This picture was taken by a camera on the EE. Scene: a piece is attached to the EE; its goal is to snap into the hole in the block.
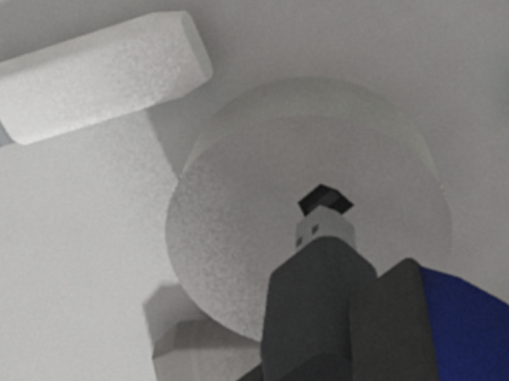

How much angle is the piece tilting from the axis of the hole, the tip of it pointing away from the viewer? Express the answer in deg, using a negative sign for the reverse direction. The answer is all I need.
0

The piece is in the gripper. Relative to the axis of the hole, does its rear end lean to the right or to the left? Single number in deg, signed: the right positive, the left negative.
0

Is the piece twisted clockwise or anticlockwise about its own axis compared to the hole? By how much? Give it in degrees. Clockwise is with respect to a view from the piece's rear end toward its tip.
0 degrees
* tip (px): (323, 226)
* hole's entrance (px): (323, 205)
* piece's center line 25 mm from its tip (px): (323, 348)
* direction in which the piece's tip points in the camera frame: [0.00, -0.38, 0.92]
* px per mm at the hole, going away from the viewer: 4.6
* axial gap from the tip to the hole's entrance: 6.1 mm
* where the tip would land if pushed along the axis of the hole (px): (323, 205)
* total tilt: 0 degrees
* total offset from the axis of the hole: 0.1 mm
